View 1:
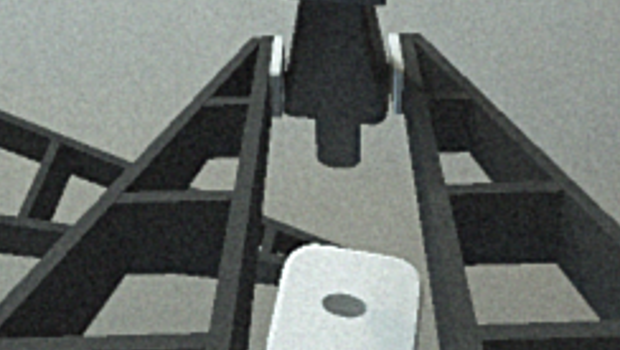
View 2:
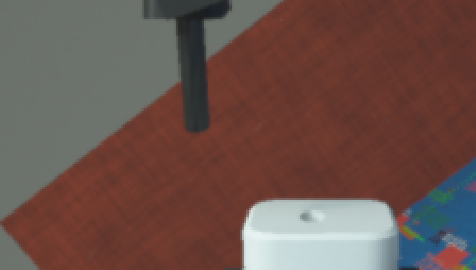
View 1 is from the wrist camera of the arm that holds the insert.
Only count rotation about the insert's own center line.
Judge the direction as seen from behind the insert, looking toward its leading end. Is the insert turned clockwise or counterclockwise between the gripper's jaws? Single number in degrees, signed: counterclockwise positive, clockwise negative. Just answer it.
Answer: -9
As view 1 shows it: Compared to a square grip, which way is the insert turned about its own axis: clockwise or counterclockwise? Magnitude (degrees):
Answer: 9° clockwise
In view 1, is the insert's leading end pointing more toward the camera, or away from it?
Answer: Away
